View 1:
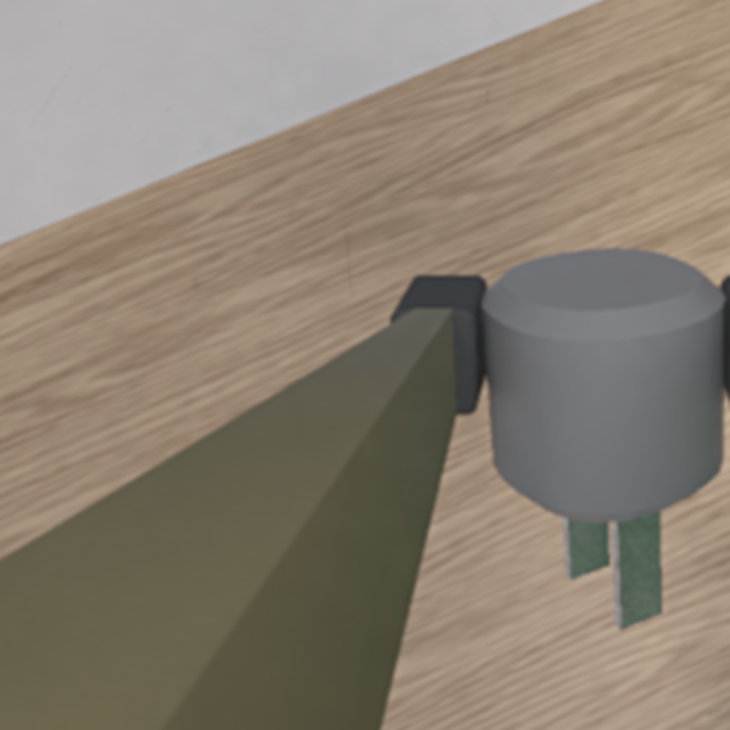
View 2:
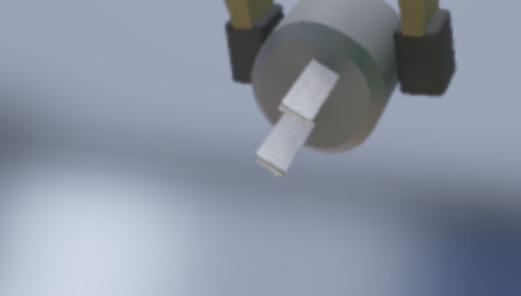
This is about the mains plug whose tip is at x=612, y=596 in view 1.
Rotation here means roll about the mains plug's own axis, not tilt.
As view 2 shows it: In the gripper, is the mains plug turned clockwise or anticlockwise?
Clockwise
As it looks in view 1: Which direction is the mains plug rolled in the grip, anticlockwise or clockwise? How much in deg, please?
Anticlockwise, 31.4°
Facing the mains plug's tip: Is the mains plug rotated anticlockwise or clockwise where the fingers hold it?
Clockwise
